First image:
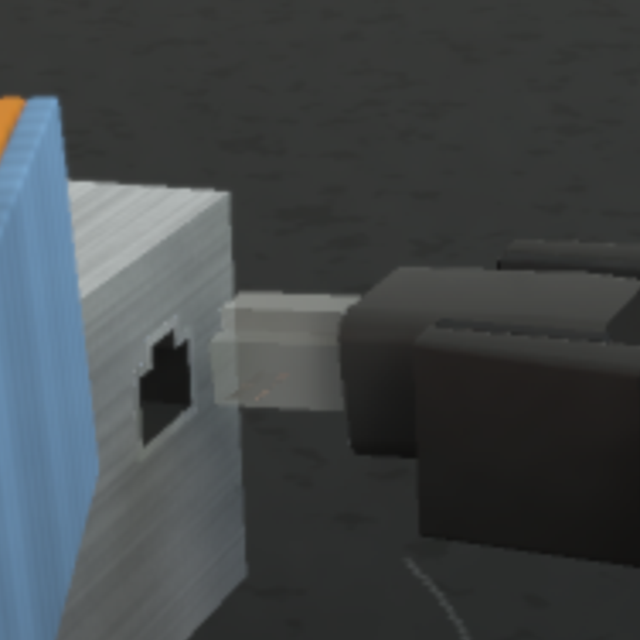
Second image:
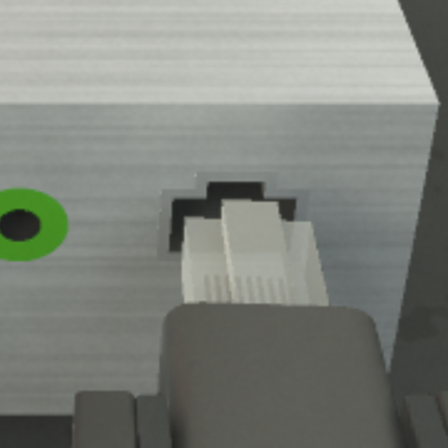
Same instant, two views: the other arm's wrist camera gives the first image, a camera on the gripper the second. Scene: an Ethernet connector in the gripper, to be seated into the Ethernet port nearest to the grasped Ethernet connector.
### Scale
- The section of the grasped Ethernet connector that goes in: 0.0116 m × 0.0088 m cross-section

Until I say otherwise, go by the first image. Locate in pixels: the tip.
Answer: [235, 352]

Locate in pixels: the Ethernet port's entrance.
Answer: [165, 392]

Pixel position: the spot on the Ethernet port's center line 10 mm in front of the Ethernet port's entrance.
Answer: [258, 401]

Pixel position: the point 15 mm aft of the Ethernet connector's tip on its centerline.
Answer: [375, 359]

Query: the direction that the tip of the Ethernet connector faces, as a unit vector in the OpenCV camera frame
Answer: [-0.94, -0.01, 0.35]

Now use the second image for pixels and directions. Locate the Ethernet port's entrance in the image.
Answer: [231, 225]

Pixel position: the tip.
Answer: [245, 245]

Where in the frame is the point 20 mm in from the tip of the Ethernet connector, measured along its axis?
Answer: [270, 410]

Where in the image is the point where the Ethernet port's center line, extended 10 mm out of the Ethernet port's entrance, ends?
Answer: [246, 300]

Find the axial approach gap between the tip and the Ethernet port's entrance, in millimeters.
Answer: 8 mm

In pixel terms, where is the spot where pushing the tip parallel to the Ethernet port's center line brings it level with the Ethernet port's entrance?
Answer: [233, 188]

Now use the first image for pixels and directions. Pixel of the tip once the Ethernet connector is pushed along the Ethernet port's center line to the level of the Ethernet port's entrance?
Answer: [162, 346]

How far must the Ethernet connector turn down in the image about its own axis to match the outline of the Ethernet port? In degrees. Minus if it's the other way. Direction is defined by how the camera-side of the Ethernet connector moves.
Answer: 0.0

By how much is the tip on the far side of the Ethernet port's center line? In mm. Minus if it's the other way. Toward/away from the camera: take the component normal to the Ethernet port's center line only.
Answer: -2

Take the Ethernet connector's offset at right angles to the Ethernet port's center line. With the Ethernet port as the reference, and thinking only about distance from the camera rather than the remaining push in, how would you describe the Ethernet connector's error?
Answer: Closer to the camera than the target

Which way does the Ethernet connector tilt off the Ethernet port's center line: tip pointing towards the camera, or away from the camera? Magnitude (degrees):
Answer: away, 3.7°

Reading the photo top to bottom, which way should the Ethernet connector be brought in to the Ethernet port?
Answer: Toward the bottom

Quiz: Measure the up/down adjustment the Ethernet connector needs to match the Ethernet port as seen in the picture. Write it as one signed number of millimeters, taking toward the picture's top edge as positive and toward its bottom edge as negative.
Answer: -4 mm
